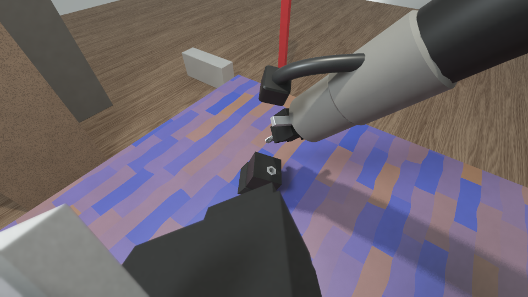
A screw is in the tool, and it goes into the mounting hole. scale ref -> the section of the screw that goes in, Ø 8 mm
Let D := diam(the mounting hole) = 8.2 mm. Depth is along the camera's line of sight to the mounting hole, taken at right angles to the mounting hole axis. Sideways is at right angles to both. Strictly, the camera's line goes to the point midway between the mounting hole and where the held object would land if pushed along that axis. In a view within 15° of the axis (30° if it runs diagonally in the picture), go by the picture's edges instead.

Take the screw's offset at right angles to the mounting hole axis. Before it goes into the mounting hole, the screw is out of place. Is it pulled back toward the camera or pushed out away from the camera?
Pushed out

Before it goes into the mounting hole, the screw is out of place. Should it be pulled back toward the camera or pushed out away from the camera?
Pulled back

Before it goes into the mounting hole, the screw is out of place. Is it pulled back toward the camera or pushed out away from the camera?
Pushed out

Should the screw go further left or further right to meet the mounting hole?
right

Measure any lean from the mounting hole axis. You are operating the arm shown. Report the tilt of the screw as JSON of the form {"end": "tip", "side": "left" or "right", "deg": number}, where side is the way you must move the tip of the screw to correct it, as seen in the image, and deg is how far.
{"end": "tip", "side": "right", "deg": 18}
